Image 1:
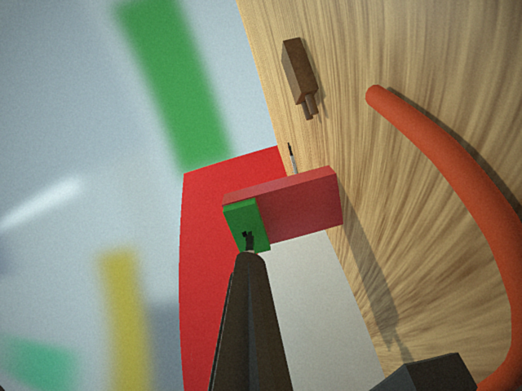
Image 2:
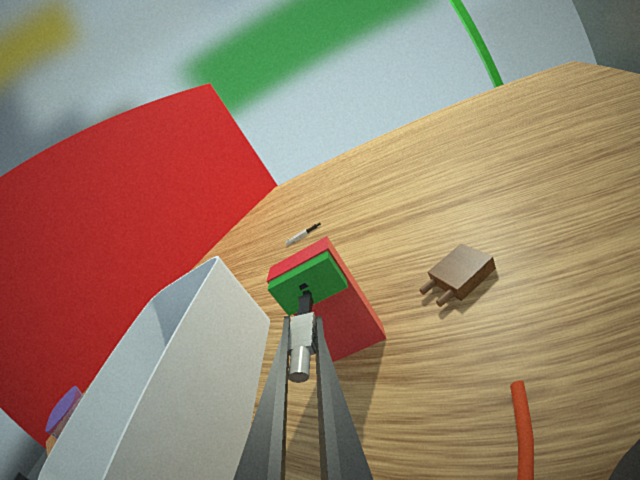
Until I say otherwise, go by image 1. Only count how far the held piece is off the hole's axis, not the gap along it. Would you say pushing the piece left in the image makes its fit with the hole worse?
No
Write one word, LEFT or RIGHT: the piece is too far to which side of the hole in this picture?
RIGHT
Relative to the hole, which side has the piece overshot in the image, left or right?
Right
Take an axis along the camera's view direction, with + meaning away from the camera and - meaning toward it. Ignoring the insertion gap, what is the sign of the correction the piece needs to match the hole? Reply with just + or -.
+
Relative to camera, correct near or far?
Far
